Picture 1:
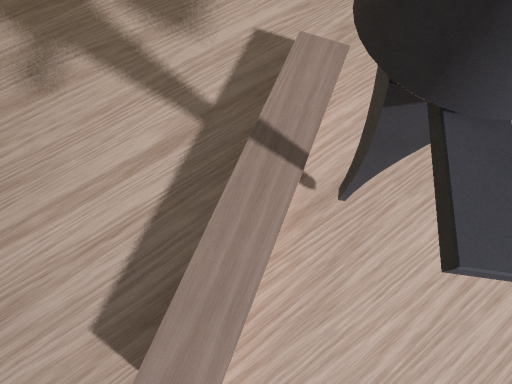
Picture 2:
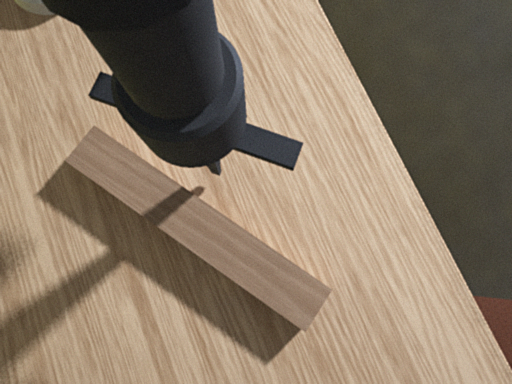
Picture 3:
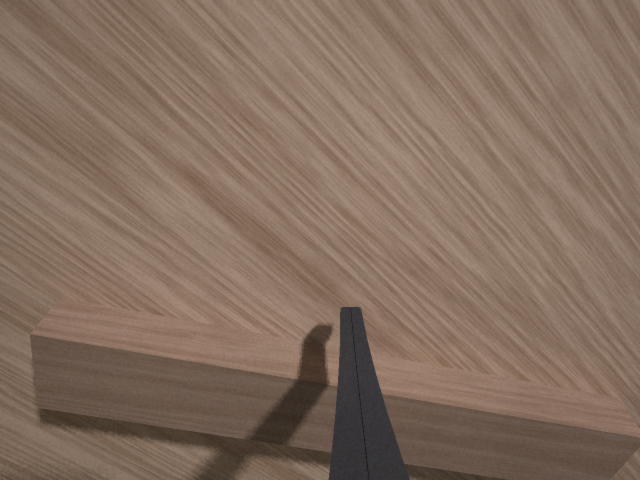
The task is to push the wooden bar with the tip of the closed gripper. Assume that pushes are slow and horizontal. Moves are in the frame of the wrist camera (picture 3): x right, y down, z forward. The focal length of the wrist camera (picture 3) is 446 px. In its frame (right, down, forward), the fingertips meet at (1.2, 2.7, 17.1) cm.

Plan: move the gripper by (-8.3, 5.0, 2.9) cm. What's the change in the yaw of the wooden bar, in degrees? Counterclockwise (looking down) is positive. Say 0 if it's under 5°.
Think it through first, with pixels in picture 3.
The push goes from (350, 310) to (160, 413).
In picture 3, it goes mostly left.
The center of mass is at (348, 402).
The push's line passes above the center of mass.
Pushing left, above the center of mass, turns it counterclockwise.
Answer: 19
